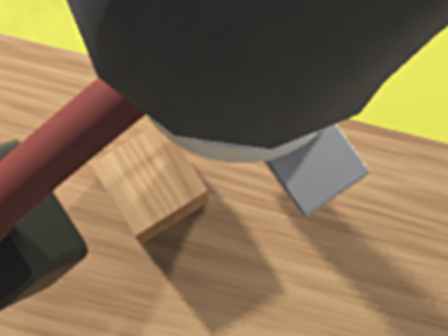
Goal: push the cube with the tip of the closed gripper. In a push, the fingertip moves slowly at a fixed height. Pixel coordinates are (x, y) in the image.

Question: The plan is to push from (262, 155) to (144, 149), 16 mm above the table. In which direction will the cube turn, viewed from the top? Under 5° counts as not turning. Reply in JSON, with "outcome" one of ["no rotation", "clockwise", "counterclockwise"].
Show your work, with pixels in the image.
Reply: In the image, it goes mostly left.
The center of mass is at (151, 183).
The push's line passes above the center of mass.
Pushing left, above the center of mass, turns it counterclockwise.
Answer: {"outcome": "counterclockwise"}
